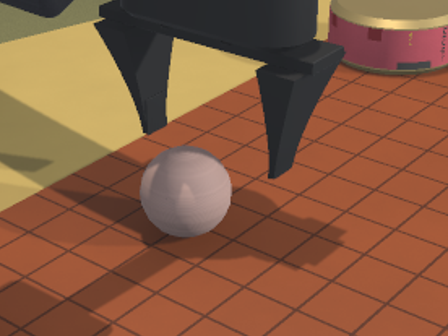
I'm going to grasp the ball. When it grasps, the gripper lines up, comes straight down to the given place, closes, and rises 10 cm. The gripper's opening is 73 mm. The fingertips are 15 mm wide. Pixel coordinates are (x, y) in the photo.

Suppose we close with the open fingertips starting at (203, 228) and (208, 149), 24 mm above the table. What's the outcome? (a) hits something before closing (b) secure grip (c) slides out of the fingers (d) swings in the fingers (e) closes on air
b
